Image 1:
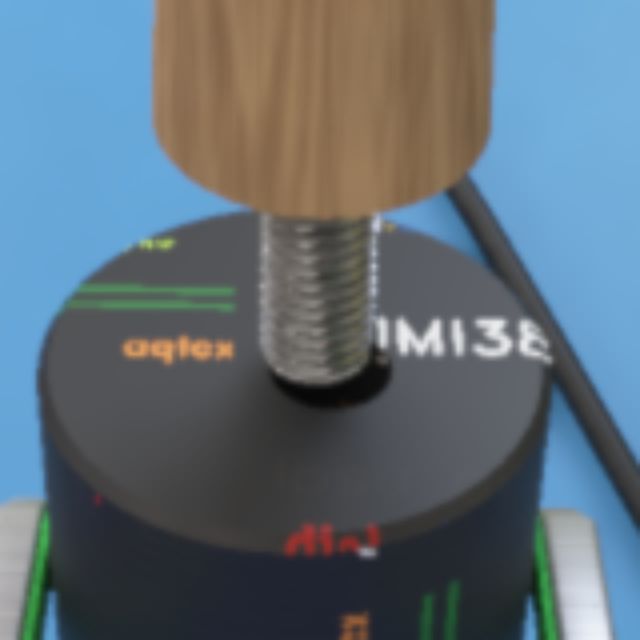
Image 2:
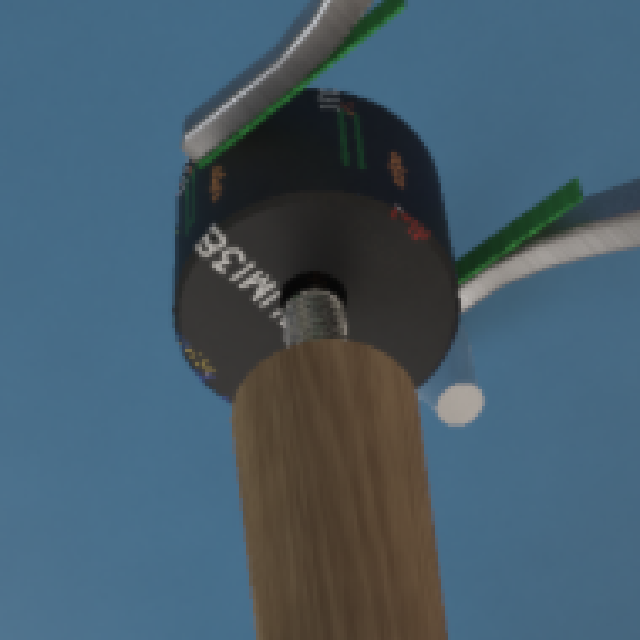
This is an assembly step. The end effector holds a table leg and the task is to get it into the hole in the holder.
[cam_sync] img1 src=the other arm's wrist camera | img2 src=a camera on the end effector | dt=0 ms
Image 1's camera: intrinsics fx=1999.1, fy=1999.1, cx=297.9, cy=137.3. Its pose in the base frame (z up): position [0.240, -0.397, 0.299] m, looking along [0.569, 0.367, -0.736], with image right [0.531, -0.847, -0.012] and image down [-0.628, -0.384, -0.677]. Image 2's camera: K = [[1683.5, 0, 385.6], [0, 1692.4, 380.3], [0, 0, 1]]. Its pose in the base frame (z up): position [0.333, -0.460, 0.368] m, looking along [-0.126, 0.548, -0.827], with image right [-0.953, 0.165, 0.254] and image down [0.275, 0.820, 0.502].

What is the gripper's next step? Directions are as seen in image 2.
Move the table leg 1.4 mm closer to the camera. Then push it straight in.
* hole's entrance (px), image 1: (331, 367)
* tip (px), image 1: (316, 348)
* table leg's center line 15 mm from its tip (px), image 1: (320, 183)
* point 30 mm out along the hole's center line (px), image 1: (342, 5)
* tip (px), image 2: (313, 313)
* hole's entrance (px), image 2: (312, 300)
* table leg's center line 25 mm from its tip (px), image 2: (328, 438)
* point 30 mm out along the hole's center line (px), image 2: (323, 456)
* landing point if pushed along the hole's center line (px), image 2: (313, 308)
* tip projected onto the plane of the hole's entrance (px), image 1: (316, 359)
